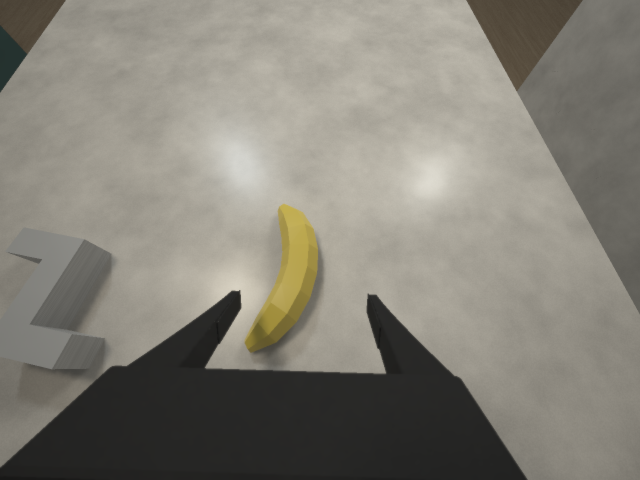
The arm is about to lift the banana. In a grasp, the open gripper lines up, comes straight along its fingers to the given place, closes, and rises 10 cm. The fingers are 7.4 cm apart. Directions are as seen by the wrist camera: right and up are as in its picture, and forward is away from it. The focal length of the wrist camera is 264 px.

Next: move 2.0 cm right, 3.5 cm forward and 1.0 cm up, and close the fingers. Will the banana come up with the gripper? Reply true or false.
false
